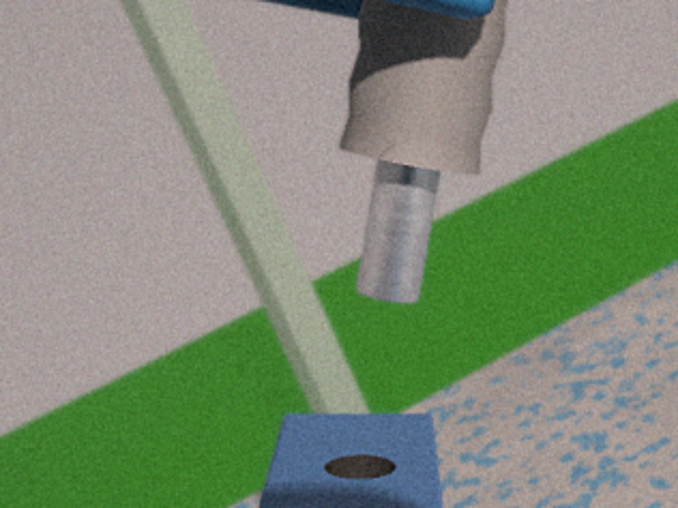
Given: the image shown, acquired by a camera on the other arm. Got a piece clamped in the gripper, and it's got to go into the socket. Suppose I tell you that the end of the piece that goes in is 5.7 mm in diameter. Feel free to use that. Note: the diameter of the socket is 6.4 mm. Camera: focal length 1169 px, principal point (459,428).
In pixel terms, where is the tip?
(386,295)
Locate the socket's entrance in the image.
(360,466)
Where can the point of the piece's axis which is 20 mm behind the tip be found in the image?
(425,65)
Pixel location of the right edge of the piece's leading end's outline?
(417,300)
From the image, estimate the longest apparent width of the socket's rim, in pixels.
70 px
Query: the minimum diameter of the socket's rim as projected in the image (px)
24 px
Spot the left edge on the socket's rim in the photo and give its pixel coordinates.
(325,467)
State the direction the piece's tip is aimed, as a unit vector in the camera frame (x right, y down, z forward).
[-0.18, 0.94, 0.28]
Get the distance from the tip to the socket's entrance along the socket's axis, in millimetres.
15.6 mm
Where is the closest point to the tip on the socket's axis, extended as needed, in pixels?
(358,300)
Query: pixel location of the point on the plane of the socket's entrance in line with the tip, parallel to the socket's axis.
(387,458)
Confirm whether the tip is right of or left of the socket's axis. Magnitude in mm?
right, 2.5 mm
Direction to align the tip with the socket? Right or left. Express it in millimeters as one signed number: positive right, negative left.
-2.5
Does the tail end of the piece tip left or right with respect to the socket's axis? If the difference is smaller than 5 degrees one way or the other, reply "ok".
right
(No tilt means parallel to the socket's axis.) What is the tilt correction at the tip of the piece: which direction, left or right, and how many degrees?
Right, 10°
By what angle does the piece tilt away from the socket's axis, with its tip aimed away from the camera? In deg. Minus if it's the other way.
-1
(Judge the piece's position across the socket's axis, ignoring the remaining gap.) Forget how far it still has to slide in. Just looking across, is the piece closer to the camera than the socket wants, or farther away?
farther away
